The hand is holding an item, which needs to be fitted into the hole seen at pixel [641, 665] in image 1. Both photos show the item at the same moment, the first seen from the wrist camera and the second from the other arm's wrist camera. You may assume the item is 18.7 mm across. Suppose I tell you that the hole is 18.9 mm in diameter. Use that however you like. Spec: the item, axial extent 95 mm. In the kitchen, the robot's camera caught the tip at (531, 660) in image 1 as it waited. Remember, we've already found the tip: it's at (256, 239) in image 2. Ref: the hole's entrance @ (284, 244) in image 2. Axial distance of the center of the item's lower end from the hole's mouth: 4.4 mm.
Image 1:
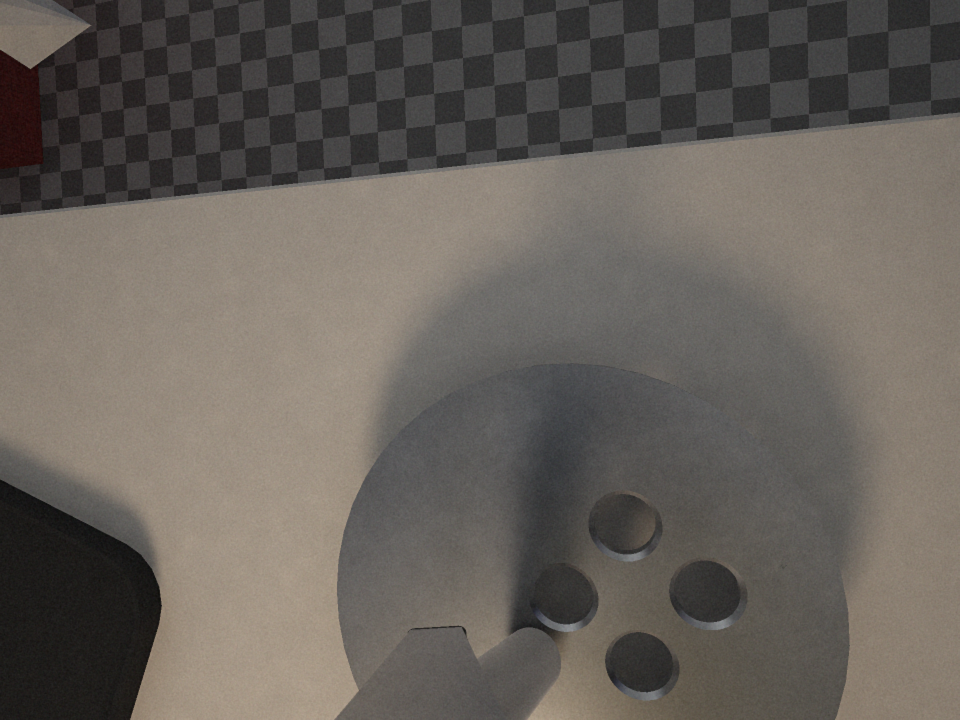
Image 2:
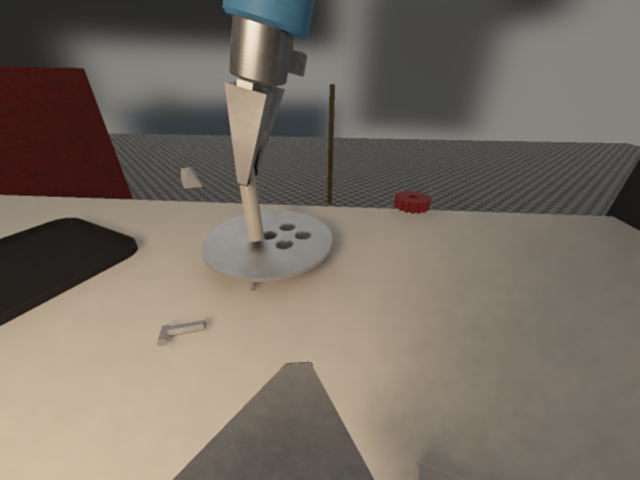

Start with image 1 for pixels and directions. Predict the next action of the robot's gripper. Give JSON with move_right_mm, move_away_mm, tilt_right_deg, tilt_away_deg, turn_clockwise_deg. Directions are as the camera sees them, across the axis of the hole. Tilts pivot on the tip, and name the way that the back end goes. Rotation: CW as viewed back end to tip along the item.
{"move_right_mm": 33.4, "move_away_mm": -1.6, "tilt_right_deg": 8, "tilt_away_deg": 16, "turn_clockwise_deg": 0}
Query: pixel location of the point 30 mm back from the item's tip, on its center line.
(503, 687)
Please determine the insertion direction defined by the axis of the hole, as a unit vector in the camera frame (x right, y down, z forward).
[0.22, -0.04, 0.98]
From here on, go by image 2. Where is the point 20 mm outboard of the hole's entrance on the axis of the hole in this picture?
(283, 229)
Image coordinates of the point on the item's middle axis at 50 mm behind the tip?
(250, 197)
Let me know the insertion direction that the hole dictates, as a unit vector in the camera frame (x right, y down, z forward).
[0.00, 0.85, 0.52]
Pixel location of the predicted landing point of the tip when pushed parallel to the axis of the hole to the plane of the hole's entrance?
(257, 242)
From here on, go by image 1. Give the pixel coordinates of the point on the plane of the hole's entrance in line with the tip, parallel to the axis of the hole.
(533, 652)
